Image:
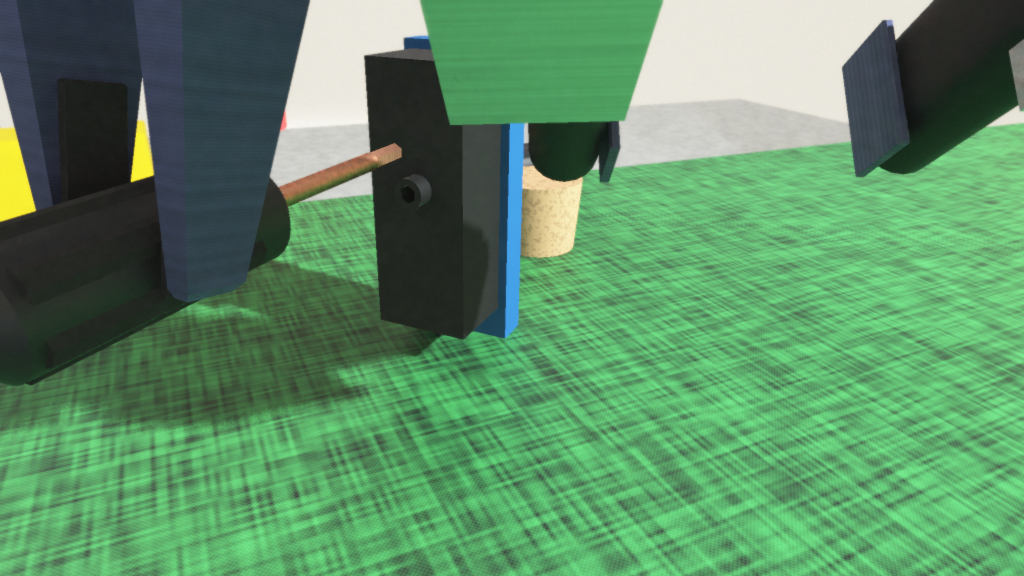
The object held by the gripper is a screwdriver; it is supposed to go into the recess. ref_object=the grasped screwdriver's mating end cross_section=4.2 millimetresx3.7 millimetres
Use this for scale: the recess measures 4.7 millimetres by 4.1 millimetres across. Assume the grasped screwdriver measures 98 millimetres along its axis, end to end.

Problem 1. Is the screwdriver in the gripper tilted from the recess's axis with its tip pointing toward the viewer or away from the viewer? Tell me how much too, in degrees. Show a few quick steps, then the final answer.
Tip at (395, 151)
50 mm back along its center line: (238, 214)
If it were straight, that would be at (244, 207)
The difference has a component of 8.2 px away from the viewer
At about 3.79 px/mm, that's 8.2 / 3.79 = 2.2 mm
Its rear end leans asin(2.2 / 50) = 3° that way, so its tip points toward the viewer
Answer: 3° toward

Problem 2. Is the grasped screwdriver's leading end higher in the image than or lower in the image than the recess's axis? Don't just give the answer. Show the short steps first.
Tip at (395, 151), recess at (407, 194)
Gap along the axis ≈ 3.5 mm
Pushed straight in, it lands at (403, 148)
Its miss has a component of 44.0 px toward the top of the picture
Scale that way ≈ 4.09 px/mm
Offset = 44.0 / 4.09 = 10.8 mm
Answer: Higher

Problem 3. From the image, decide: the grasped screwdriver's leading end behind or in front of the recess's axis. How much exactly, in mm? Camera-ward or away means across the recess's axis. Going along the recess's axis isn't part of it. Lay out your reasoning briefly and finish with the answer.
Tip at (395, 151), recess at (407, 194)
Gap along the axis ≈ 3.5 mm
Pushed straight in, it lands at (403, 148)
Its miss has a component of 15.1 px toward the viewer
Scale that way ≈ 3.26 px/mm
Offset = 15.1 / 3.26 = 4.6 mm
Answer: 4.6 mm in front

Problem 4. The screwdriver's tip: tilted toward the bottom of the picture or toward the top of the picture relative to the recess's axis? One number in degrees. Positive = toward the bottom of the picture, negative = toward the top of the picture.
-1

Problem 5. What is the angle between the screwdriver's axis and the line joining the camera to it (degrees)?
38
